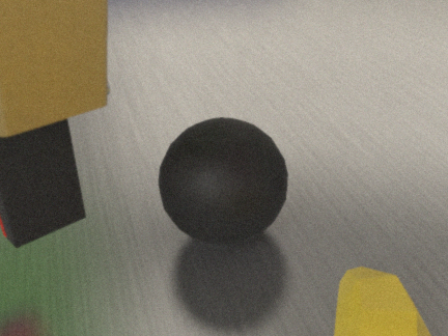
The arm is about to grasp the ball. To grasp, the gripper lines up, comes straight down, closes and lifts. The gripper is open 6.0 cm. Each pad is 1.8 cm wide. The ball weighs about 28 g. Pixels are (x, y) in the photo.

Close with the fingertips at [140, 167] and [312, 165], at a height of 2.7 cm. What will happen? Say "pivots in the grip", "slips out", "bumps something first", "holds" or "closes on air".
holds
